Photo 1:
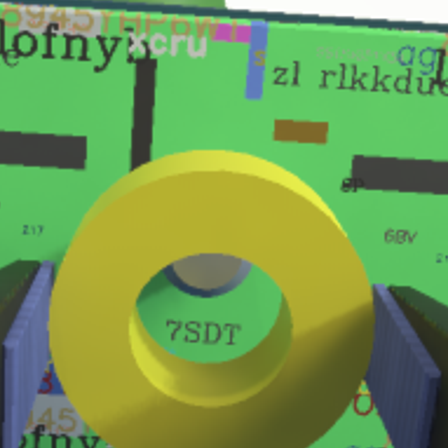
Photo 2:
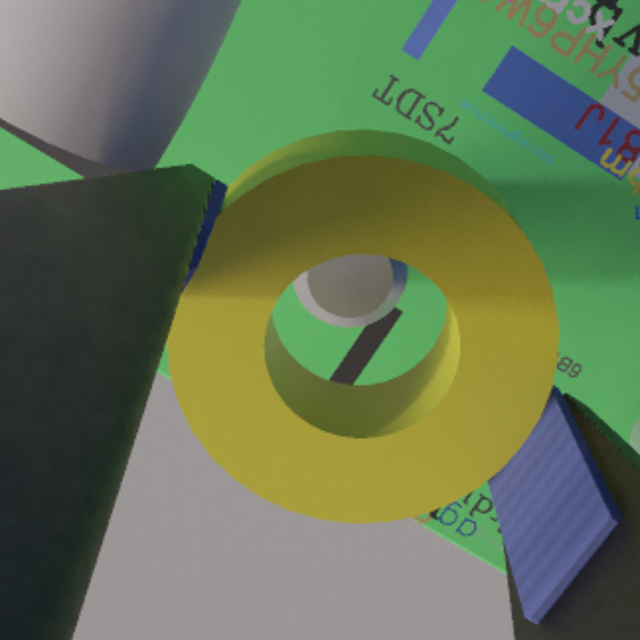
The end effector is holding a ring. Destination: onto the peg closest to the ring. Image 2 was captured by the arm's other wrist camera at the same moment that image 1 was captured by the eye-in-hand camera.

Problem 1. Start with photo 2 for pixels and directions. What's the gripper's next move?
It's lined up and straight, so slide it straight on.
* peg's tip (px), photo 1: (206, 254)
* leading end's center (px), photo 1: (208, 294)
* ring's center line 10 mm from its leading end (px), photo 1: (210, 320)
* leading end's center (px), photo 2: (358, 303)
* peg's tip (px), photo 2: (350, 277)
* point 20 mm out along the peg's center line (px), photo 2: (352, 332)
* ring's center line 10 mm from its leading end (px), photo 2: (360, 334)
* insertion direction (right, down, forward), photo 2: [0.03, -0.31, 0.95]
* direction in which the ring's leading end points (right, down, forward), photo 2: [0.03, -0.31, 0.95]
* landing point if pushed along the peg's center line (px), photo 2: (356, 267)
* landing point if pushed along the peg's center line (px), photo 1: (206, 265)
